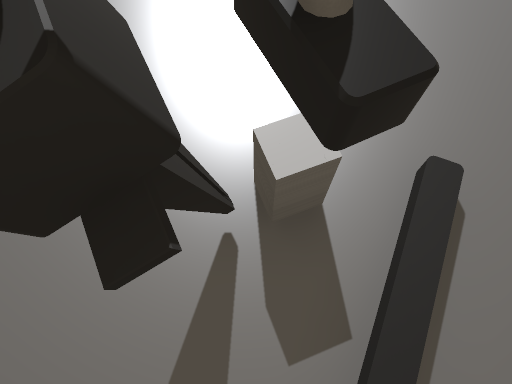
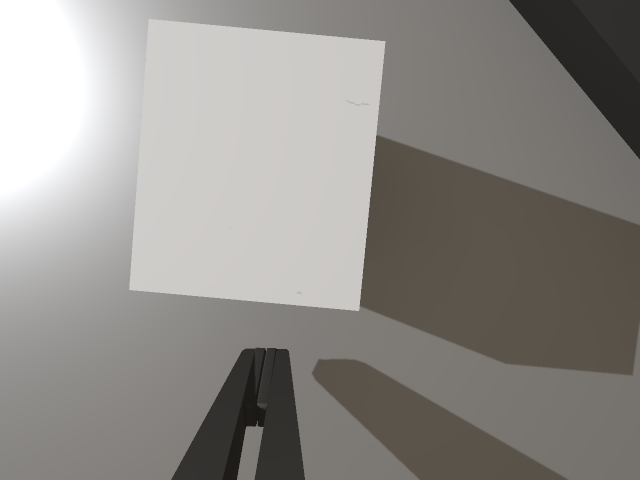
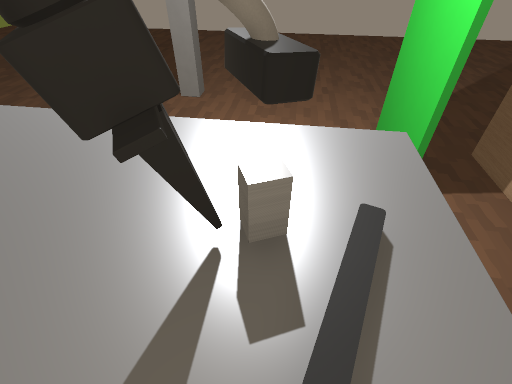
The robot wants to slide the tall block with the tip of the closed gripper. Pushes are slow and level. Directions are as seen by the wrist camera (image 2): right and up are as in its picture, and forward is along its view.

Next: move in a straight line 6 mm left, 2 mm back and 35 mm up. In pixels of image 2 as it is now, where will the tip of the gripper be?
(240, 201)

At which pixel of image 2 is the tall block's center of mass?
(276, 182)

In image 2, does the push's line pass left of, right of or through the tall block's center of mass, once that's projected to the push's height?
Left of it

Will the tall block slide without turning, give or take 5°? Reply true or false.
false

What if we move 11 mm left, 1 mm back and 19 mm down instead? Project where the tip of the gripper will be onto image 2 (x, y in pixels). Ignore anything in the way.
(219, 440)

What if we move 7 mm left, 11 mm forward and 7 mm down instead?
(245, 376)
